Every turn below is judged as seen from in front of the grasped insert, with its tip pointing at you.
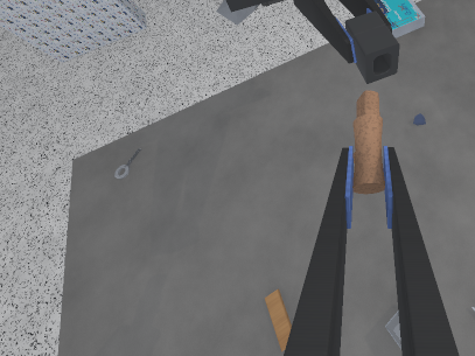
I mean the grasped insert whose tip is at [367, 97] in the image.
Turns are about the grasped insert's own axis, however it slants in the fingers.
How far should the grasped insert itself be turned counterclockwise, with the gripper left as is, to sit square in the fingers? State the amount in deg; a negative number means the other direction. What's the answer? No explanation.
-23
